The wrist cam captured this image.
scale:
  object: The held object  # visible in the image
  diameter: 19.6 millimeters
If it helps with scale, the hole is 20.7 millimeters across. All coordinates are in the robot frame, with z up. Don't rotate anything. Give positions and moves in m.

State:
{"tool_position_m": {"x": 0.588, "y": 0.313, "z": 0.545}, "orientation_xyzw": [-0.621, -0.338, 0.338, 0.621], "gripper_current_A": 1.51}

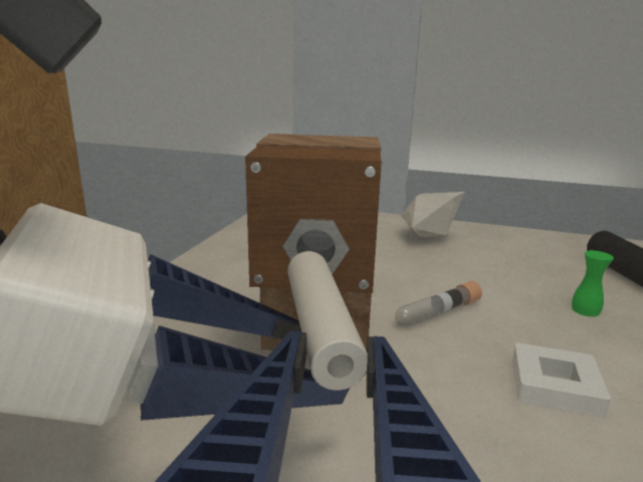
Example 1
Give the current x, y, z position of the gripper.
{"x": 0.588, "y": 0.313, "z": 0.545}

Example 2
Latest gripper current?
1.51 A
